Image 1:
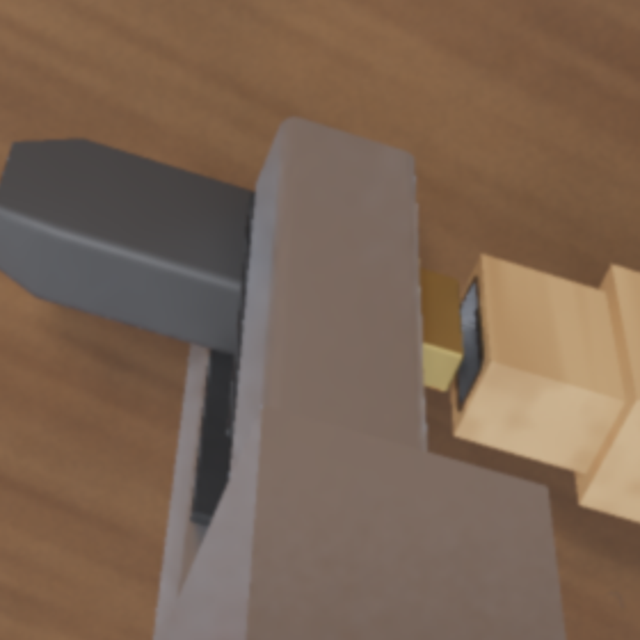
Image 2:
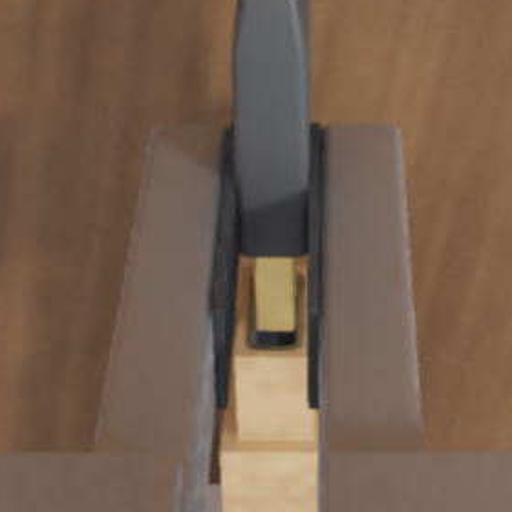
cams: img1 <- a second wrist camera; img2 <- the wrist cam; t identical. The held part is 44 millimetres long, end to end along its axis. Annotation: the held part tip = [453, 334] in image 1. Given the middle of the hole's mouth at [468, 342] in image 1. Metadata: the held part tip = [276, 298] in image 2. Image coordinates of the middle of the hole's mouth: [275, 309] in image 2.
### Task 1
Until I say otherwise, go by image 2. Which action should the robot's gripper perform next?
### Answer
It's lined up and straight, so guide it straight in.

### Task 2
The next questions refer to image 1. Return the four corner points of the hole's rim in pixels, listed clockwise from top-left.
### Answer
[475, 280], [482, 363], [460, 406], [455, 321]

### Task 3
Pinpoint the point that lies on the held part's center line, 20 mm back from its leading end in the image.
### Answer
[250, 273]

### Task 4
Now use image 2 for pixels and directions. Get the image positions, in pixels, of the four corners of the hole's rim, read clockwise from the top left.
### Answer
[256, 275], [298, 275], [296, 345], [251, 345]

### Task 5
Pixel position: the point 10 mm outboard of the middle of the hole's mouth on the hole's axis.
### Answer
[274, 243]

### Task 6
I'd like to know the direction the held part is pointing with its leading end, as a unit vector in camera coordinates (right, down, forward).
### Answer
[0.00, 0.88, 0.47]

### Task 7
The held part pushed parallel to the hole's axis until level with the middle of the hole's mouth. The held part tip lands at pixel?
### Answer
[277, 308]

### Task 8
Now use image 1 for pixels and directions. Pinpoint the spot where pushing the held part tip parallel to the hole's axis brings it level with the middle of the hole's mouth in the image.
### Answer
[468, 339]
